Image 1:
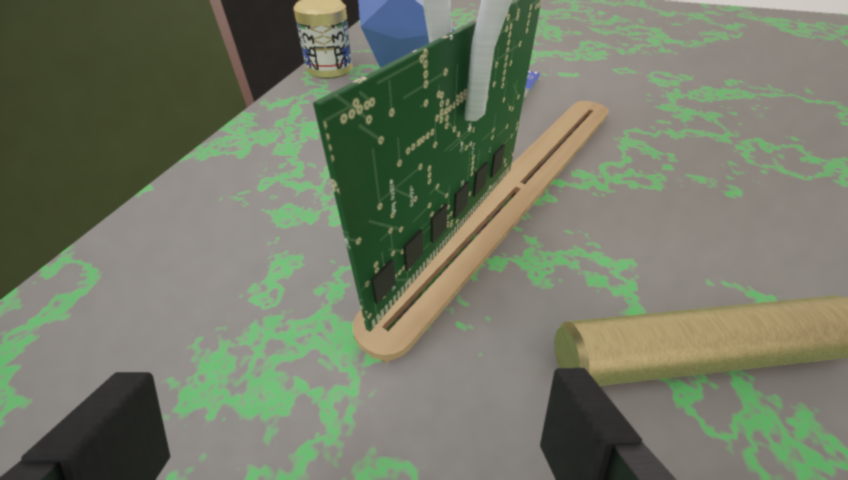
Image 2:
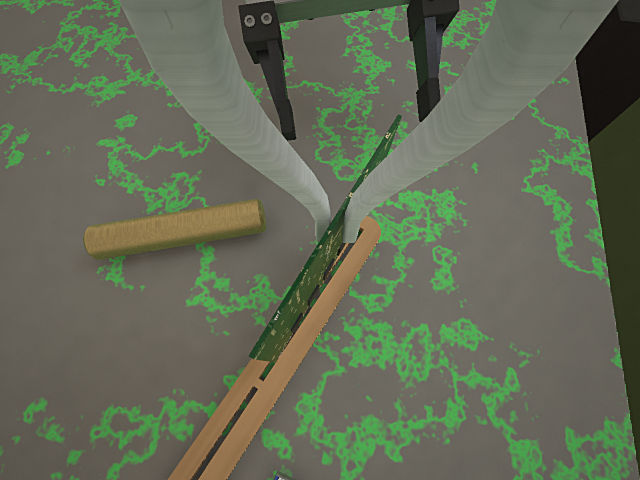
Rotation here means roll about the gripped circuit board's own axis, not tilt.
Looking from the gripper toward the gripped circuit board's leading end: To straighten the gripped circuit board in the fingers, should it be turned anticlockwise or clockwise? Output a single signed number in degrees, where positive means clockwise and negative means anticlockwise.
-29.8
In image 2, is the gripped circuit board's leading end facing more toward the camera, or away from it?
away
